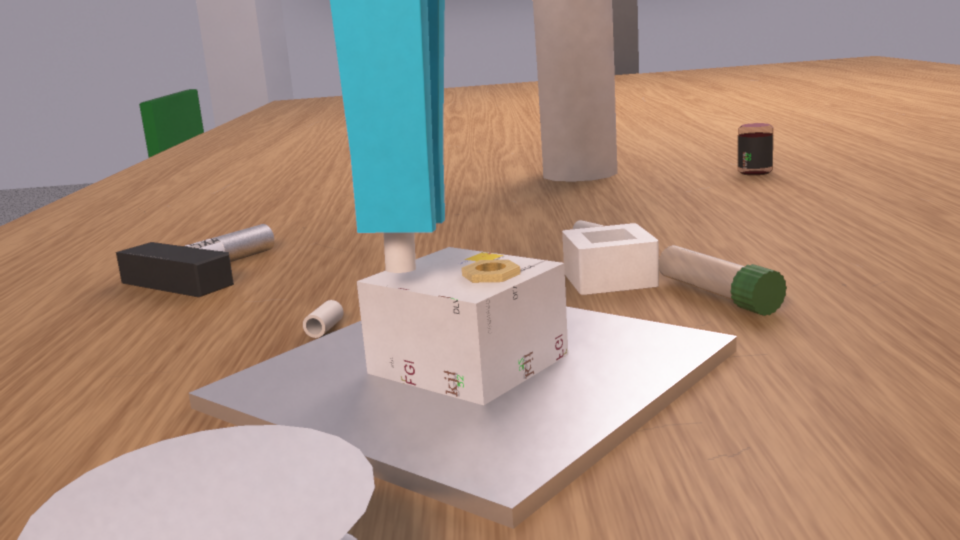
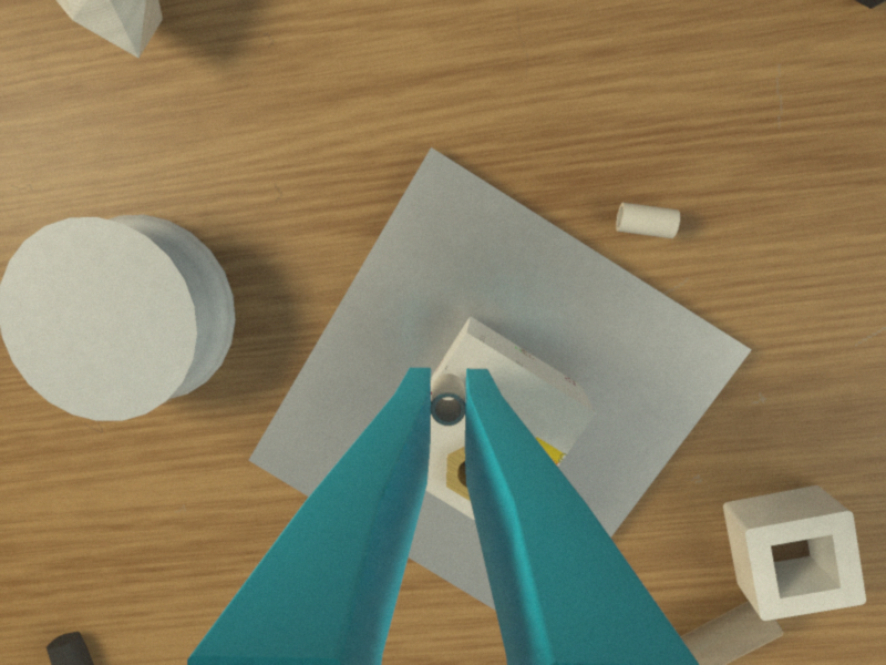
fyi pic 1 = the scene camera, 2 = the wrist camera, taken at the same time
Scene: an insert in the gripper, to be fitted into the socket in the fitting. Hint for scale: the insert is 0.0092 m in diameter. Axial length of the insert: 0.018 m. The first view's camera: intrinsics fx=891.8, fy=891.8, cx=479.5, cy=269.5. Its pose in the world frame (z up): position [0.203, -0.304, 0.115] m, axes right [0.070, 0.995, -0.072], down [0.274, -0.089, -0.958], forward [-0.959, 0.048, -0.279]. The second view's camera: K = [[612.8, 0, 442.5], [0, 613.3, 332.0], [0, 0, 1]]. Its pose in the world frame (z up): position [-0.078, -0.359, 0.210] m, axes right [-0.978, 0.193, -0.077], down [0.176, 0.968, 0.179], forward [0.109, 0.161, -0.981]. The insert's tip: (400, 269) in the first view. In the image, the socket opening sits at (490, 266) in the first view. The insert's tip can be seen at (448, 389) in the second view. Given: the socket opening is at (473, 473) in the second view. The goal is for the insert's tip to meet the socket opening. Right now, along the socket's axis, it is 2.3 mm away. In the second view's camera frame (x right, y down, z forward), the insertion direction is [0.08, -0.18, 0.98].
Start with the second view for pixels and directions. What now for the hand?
Swing the insert's rear end 3.8° left, pivoting on its leading end. Shift the insert 10.6 mm right and 25.3 mm farther from the camera. Then slide it straight in.
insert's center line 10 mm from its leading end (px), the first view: (399, 236)
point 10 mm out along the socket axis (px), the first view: (488, 235)
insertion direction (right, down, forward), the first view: [0.07, 0.96, 0.28]
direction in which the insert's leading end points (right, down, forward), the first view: [0.03, 0.97, 0.22]
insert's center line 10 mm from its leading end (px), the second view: (448, 400)
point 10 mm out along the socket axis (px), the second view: (472, 488)
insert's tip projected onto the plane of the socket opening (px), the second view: (448, 386)
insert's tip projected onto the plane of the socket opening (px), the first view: (401, 276)
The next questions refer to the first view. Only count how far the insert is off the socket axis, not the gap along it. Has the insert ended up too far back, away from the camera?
No
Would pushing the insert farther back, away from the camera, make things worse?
No
